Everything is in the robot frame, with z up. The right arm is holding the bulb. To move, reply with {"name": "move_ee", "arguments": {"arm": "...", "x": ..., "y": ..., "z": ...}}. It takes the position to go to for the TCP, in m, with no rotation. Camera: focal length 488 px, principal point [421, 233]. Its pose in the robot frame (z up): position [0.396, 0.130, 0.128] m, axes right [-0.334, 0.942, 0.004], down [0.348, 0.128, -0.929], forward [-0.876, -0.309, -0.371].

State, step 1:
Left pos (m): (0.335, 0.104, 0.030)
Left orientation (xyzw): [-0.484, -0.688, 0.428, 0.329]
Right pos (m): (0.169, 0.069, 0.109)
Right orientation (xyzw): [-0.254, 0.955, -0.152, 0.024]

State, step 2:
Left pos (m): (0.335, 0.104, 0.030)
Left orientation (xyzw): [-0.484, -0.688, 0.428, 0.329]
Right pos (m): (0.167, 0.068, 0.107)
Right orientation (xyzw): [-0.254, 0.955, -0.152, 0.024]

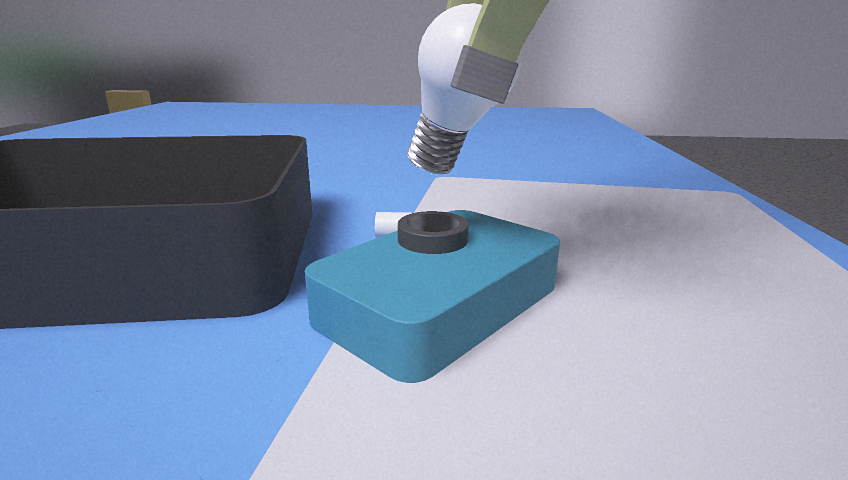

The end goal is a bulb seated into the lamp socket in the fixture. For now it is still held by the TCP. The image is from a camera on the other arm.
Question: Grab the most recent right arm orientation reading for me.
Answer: [-0.254, 0.955, -0.152, 0.024]
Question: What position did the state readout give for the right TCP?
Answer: (0.167, 0.068, 0.107)
